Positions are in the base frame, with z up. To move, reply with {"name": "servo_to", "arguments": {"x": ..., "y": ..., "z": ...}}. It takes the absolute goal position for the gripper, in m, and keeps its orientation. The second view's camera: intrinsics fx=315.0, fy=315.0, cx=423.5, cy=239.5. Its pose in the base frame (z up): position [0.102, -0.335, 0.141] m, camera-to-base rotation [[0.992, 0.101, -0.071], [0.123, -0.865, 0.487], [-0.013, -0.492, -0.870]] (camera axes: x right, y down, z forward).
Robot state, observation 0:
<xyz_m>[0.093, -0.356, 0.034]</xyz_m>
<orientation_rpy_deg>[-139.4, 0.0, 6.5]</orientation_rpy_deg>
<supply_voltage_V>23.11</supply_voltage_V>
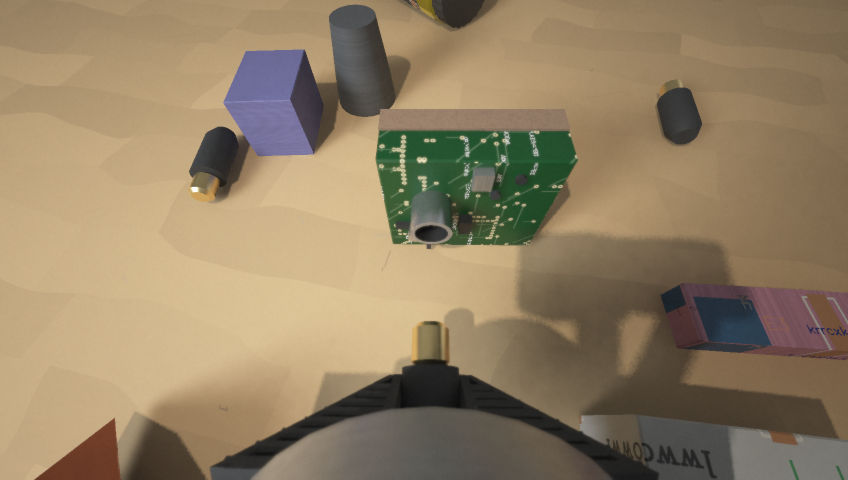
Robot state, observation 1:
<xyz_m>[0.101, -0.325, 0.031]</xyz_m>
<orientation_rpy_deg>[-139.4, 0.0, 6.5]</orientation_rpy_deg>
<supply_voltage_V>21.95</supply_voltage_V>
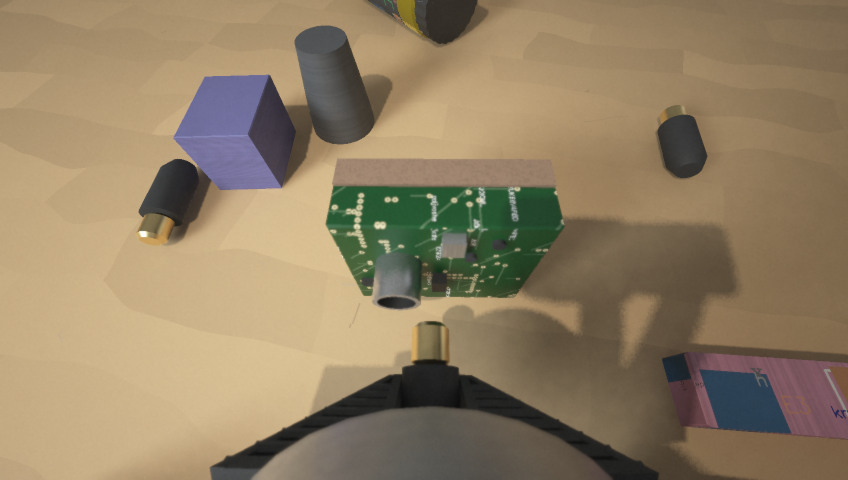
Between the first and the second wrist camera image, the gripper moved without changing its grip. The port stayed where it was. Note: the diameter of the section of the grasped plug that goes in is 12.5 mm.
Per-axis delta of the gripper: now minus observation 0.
[0.008, 0.031, -0.003]
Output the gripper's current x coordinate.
0.101
